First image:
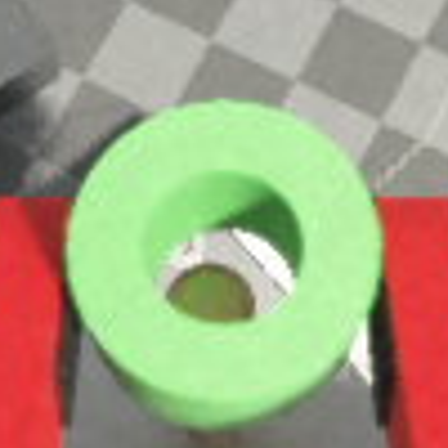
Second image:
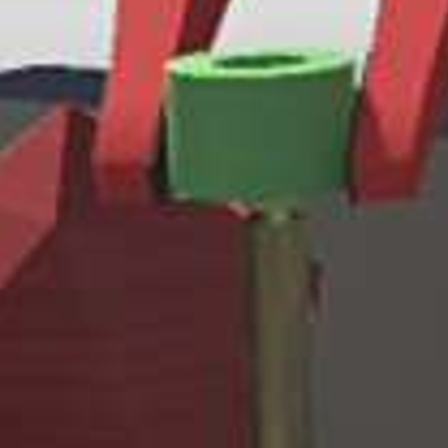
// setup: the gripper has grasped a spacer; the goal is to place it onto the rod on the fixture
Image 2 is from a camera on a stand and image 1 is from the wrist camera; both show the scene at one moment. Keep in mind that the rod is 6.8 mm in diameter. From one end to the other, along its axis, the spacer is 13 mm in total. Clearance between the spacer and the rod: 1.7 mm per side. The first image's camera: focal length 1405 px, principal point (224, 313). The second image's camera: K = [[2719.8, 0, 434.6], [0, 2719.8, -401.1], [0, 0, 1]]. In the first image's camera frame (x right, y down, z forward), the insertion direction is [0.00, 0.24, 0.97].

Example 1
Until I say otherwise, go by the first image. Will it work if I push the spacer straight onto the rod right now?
Yes. It's lined up and straight, so push it straight on.
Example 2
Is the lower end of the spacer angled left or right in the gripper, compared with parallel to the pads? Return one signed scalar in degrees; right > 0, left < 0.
0
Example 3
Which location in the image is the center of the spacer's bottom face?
(224, 298)
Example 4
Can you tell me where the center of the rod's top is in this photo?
(209, 303)
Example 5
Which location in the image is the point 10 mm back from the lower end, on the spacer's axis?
(223, 259)
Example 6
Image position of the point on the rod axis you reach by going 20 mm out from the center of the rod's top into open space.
(206, 220)
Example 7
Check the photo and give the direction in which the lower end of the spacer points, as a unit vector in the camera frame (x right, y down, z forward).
[0.00, 0.24, 0.97]
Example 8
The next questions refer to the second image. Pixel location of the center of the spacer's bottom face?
(264, 184)
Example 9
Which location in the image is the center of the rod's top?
(274, 206)
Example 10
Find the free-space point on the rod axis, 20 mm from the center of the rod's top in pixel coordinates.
(267, 13)
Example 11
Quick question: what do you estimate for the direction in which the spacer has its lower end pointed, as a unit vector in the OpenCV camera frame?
[0.04, 1.00, -0.03]
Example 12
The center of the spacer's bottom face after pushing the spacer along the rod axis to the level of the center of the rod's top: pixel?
(264, 206)
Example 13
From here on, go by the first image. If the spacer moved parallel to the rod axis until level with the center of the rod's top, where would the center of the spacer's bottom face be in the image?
(224, 305)
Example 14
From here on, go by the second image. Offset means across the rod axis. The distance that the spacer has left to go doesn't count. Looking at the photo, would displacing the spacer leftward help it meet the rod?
No
